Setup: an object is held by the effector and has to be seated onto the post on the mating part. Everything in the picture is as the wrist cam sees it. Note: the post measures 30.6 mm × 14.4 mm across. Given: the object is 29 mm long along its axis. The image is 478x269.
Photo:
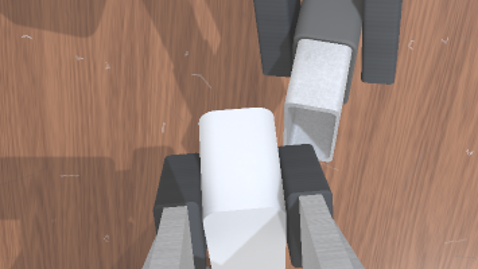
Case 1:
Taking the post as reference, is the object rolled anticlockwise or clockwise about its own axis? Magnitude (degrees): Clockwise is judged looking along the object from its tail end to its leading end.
0°

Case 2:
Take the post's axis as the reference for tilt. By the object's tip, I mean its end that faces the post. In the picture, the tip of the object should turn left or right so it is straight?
right

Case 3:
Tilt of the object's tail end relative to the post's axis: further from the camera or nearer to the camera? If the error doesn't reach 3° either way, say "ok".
nearer

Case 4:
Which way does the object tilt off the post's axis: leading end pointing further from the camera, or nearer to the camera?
further

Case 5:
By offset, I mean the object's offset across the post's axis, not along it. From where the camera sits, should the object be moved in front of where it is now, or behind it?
in front

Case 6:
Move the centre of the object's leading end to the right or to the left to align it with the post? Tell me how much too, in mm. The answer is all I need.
17.7 mm right

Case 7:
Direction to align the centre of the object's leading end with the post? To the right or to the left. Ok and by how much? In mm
17.7 mm right

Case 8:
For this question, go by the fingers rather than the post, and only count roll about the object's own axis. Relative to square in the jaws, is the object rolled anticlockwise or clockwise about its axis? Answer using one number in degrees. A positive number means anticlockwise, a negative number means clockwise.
0

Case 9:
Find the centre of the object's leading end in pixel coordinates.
(239, 150)

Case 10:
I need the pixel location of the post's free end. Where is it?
(309, 134)

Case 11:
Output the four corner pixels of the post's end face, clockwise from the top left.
(284, 101), (340, 111), (331, 162), (283, 154)

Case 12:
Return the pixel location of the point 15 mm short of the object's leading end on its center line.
(242, 197)

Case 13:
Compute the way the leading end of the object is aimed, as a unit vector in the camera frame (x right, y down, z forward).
[-0.10, -0.81, 0.57]

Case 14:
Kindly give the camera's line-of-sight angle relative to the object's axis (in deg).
53

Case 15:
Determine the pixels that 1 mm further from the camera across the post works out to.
1.7

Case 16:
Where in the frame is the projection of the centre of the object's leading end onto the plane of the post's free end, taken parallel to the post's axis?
(245, 123)

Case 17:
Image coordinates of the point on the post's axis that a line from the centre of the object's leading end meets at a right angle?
(304, 162)
